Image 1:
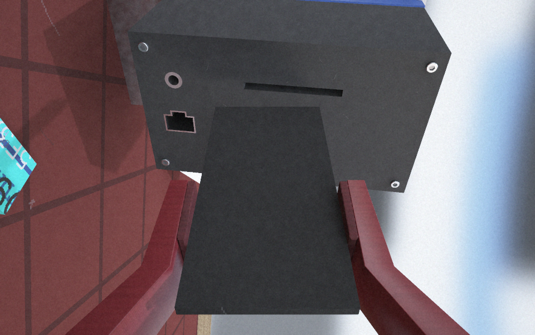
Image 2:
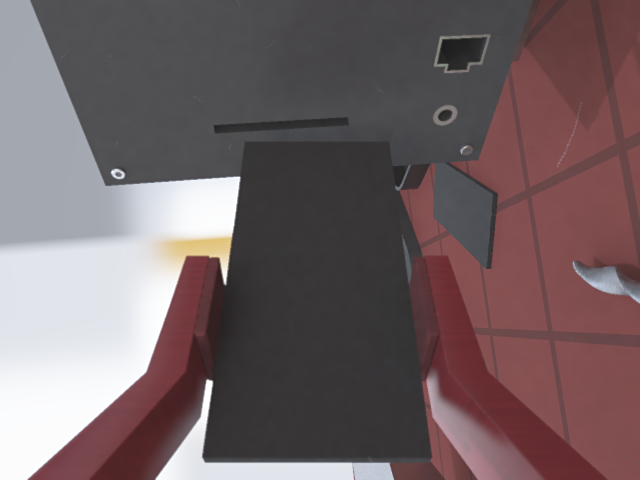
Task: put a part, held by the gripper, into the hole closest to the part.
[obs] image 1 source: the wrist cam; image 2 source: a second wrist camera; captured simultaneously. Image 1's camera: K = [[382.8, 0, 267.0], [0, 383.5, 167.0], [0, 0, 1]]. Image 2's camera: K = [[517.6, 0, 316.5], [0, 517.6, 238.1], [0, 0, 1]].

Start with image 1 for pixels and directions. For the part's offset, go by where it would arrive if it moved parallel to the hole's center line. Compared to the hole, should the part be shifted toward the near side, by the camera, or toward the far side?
Toward the near side, 4 mm.

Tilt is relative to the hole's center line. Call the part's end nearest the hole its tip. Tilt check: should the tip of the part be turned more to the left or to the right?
right

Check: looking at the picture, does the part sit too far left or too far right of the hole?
Too far left

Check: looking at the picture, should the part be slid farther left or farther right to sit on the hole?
Farther right
